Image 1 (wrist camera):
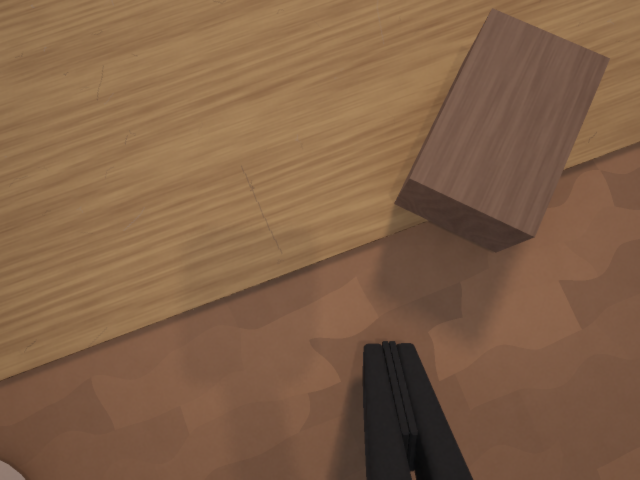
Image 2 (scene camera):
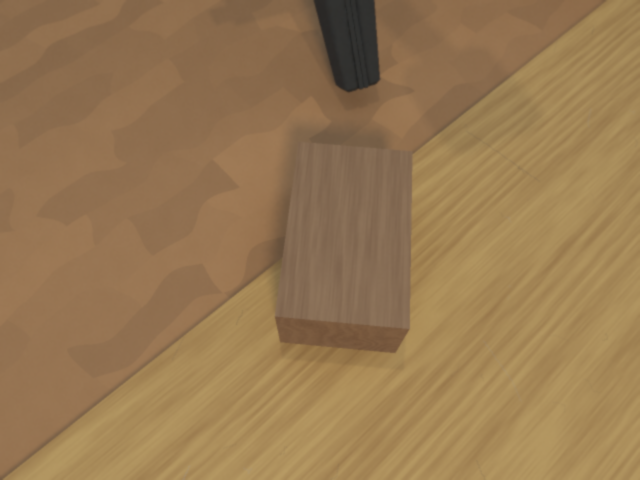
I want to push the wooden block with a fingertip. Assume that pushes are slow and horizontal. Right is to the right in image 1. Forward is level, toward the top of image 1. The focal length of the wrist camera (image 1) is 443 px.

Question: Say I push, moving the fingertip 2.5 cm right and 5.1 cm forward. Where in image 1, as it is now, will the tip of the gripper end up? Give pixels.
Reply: (455, 207)

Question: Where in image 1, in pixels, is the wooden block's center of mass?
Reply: (494, 136)

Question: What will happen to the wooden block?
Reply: It slides along with almost no turn.

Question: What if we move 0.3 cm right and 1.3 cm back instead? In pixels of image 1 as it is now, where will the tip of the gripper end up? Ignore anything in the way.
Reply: (399, 398)

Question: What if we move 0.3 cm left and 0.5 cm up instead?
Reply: (380, 358)

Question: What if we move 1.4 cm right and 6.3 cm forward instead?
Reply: (420, 175)

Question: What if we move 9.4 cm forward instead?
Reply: (380, 94)
